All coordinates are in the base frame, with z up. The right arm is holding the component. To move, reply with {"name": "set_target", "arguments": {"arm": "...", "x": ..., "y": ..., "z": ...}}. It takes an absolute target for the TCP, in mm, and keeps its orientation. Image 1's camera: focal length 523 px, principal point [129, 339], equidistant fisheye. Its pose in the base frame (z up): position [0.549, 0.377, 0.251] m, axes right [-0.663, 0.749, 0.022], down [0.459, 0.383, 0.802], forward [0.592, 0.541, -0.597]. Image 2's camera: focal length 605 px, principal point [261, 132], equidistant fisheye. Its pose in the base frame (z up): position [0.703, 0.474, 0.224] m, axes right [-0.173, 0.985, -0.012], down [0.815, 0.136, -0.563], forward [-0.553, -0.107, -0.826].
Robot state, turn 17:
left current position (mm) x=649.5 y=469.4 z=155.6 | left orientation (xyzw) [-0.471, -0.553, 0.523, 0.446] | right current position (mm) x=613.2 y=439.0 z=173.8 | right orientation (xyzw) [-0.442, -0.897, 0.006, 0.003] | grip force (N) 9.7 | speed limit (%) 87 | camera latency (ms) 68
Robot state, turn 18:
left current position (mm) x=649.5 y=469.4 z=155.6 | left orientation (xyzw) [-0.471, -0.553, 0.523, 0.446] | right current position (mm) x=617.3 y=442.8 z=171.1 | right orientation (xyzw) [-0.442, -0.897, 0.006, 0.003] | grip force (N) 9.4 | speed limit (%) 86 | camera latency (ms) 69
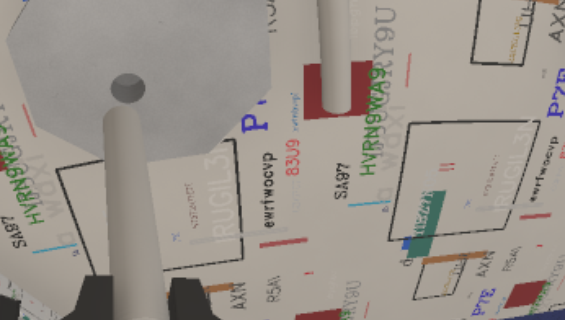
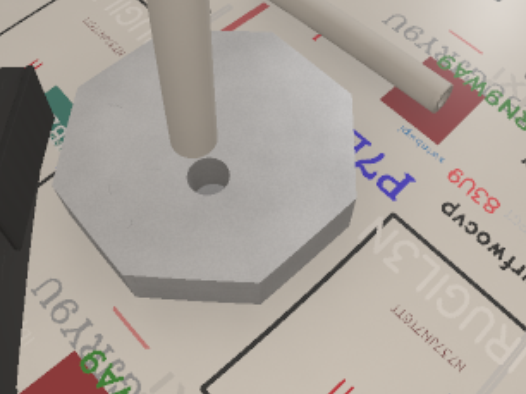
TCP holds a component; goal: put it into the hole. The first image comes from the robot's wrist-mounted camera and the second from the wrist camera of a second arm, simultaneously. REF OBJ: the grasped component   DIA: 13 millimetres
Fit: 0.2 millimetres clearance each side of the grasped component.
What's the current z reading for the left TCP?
155.6
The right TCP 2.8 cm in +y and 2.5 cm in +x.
{"name": "set_target", "arguments": {"arm": "right", "x": 642.3, "y": 470.8, "z": 171.1}}
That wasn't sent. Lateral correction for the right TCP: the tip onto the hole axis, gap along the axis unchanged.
{"name": "set_target", "arguments": {"arm": "right", "x": 614.6, "y": 444.1, "z": 171.1}}
